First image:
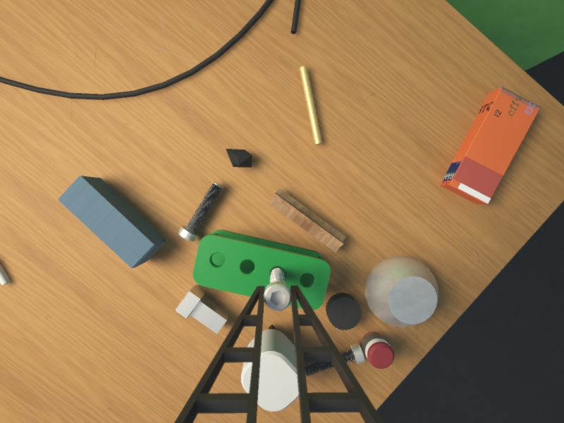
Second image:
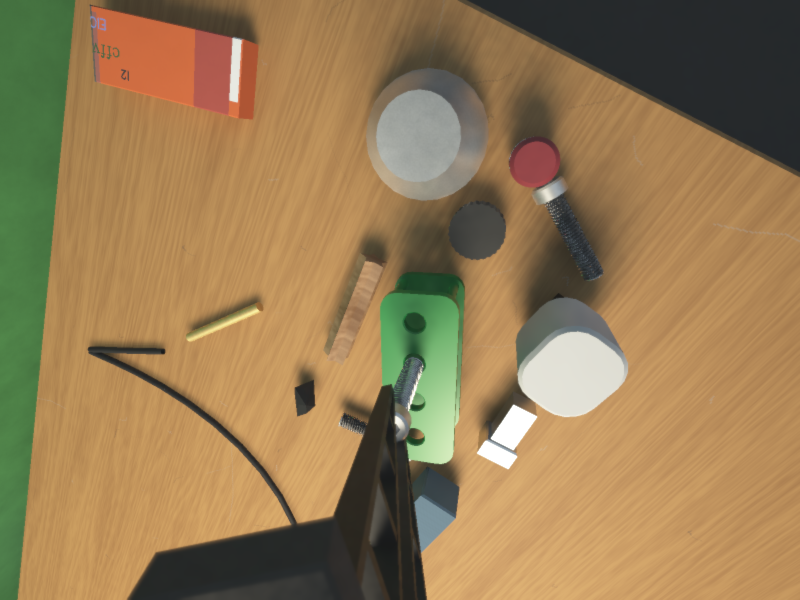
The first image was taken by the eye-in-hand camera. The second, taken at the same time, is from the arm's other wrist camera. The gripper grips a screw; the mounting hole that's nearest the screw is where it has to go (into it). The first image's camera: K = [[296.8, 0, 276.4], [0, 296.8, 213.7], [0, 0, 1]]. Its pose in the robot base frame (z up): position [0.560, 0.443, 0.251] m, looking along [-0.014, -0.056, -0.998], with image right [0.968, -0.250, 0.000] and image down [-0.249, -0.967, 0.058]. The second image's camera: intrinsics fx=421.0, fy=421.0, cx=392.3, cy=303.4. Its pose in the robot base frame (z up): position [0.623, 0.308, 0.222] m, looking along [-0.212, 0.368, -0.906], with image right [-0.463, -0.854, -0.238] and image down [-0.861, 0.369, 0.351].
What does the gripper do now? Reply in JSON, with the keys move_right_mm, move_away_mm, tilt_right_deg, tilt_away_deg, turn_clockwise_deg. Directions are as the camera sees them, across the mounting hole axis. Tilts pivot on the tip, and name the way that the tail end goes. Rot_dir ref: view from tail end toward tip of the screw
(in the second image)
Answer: {"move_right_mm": -0.2, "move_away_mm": -0.2, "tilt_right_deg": 0, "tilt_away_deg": 0, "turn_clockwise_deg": 0}
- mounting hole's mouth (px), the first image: x=277, y=273
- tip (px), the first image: x=277, y=274
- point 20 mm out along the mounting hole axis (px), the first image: x=277, y=281
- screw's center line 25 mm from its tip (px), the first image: x=277, y=284
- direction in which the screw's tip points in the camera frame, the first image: [0.00, -0.06, 1.00]
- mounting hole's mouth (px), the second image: x=414, y=363
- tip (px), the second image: x=414, y=365
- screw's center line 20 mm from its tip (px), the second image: x=405, y=386
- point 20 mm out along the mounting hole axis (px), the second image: x=406, y=384
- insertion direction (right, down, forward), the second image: [0.24, -0.35, 0.91]
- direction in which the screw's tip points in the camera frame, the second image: [0.24, -0.35, 0.91]
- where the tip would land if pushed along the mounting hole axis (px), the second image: x=414, y=364
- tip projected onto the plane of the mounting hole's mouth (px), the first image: x=277, y=273
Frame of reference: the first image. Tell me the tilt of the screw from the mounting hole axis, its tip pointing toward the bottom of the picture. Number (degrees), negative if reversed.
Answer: 0.0
